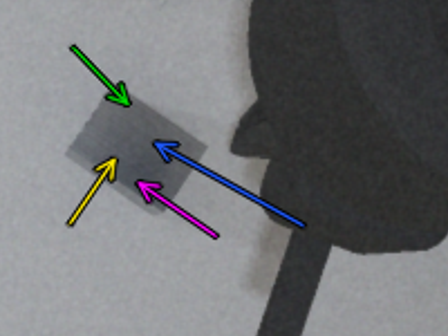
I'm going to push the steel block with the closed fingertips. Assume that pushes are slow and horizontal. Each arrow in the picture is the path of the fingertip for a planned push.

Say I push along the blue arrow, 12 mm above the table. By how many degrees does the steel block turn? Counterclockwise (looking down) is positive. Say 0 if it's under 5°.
19
